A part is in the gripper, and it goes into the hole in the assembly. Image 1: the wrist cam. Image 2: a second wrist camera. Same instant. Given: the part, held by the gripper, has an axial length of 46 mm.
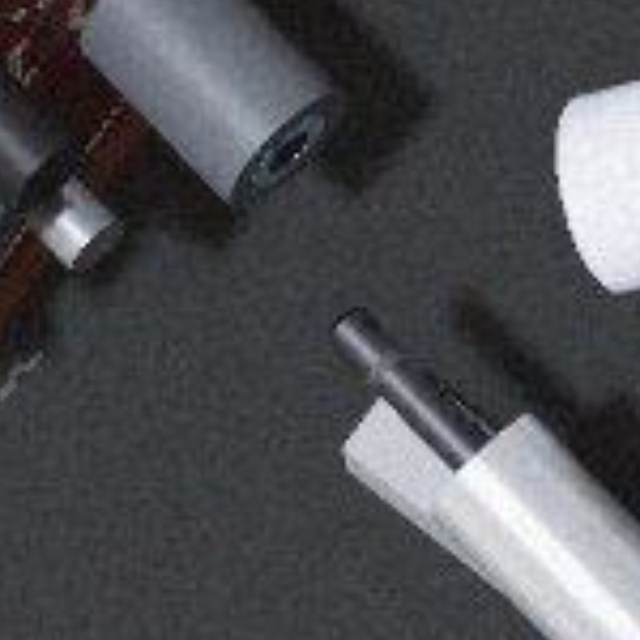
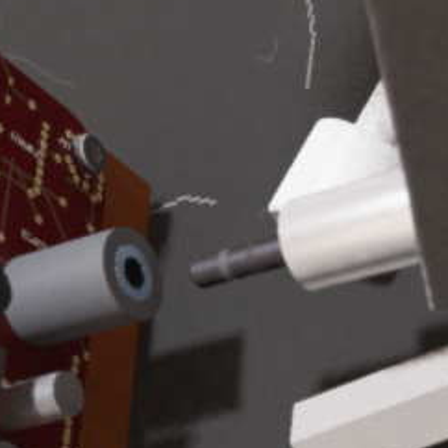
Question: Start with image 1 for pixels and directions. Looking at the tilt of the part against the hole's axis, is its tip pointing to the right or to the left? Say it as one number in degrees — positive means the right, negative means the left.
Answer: 0
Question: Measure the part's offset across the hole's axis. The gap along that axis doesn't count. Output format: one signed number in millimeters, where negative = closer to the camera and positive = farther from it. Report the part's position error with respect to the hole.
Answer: -0.9
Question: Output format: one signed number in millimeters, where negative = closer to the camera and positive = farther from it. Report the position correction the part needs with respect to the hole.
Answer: 0.9
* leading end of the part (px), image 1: (341,320)
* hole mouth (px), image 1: (288,151)
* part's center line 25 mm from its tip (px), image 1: (589,576)
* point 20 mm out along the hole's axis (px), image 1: (485,355)
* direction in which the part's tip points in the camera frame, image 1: [-0.70, -0.72, 0.01]
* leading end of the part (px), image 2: (195,274)
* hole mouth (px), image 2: (133,273)
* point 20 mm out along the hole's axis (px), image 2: (278,232)
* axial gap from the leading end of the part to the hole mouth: 11.3 mm
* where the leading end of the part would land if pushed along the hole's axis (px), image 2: (113,297)
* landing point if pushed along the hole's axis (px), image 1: (229,204)
